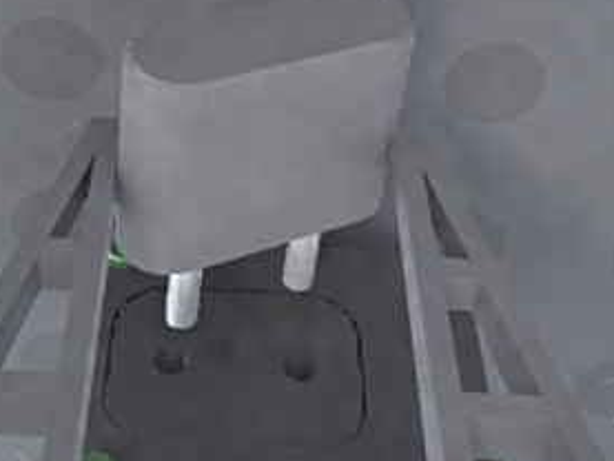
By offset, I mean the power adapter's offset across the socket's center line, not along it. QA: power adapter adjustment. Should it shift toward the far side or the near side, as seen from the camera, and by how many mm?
Near side, 4.8 mm
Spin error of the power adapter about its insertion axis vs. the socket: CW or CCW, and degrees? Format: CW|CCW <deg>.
CCW 28
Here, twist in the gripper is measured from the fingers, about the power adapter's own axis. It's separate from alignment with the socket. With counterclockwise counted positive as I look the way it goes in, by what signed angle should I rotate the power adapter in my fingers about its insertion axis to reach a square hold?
-28°
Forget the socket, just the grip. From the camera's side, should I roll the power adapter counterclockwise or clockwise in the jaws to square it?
clockwise
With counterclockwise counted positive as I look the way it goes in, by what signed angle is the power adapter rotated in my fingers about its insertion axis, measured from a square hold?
28°
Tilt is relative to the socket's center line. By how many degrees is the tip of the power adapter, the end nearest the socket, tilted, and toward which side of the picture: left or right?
2° to the left
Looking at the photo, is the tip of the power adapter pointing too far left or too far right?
It's pointing too far left.
